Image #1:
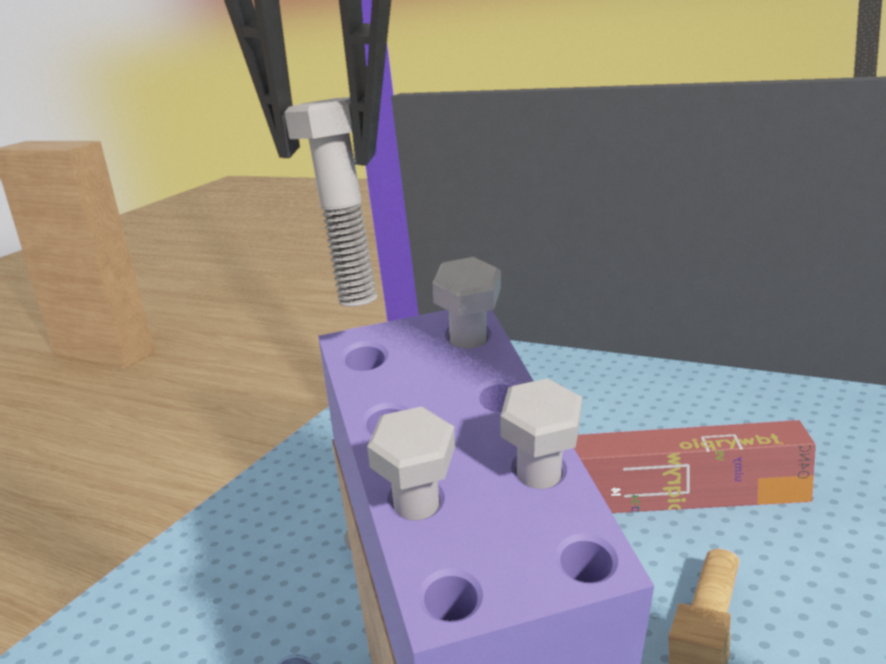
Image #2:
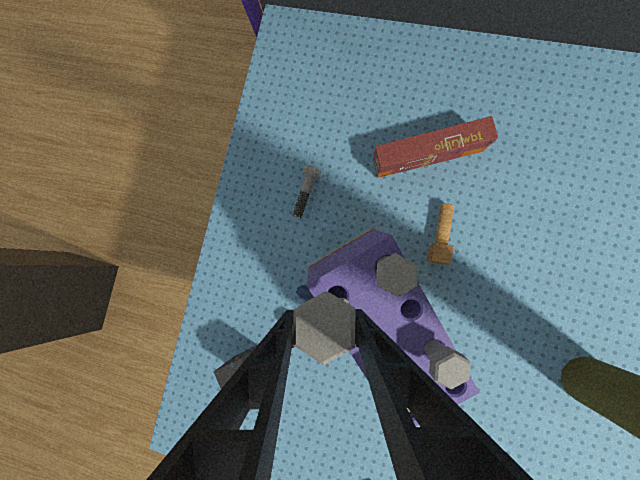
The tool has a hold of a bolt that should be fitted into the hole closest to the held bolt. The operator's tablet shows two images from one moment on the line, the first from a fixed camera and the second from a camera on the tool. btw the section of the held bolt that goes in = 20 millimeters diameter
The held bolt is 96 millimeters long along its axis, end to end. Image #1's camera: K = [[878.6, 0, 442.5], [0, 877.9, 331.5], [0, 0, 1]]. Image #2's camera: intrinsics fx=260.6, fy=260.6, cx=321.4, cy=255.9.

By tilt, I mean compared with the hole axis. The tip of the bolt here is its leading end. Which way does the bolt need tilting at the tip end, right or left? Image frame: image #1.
Left
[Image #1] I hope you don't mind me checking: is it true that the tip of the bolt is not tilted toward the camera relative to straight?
No
